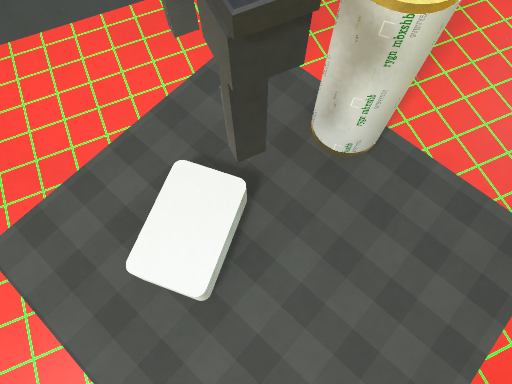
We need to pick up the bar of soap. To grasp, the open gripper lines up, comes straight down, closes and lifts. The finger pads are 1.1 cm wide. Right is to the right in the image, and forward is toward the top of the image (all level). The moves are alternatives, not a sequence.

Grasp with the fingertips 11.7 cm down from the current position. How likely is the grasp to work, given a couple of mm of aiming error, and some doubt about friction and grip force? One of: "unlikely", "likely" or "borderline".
unlikely

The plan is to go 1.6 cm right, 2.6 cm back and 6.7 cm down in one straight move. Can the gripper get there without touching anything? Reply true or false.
true

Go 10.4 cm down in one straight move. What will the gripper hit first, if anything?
Nothing
